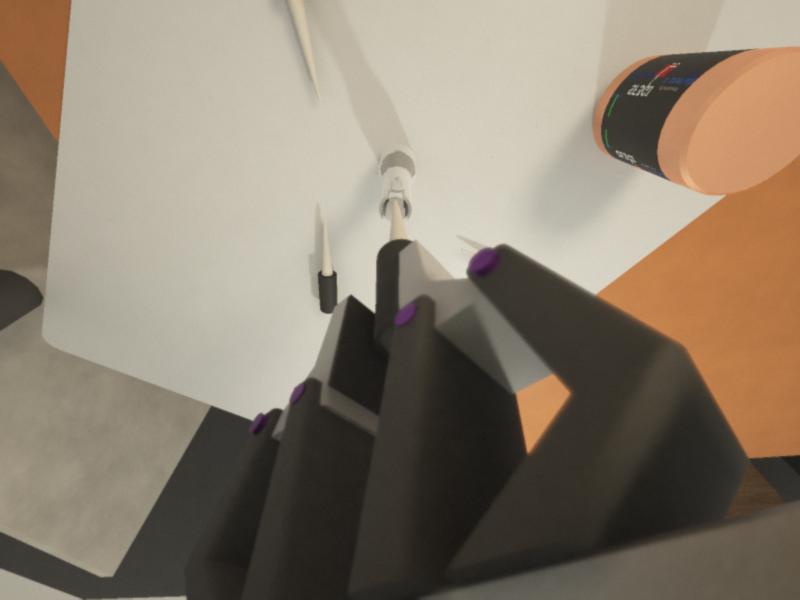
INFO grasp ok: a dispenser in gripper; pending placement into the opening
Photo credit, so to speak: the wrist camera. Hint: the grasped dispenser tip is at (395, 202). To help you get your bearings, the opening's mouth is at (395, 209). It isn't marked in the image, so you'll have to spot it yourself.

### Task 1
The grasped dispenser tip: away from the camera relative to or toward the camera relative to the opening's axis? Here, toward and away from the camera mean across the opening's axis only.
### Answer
Toward
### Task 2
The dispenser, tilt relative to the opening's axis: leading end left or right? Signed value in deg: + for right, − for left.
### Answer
-3.4
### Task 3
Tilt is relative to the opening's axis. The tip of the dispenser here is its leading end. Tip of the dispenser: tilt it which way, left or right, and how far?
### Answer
3.4° to the right
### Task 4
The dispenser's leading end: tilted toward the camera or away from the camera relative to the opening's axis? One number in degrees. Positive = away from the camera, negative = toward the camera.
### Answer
-2.8
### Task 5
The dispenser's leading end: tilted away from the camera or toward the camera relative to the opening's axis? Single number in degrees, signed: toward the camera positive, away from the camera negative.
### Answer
2.8
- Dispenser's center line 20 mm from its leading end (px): (397, 220)
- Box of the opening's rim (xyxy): [382, 196, 408, 222]
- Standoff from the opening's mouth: 2.9 mm
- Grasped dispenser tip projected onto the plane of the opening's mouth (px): (395, 200)
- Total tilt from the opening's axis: 4.4°
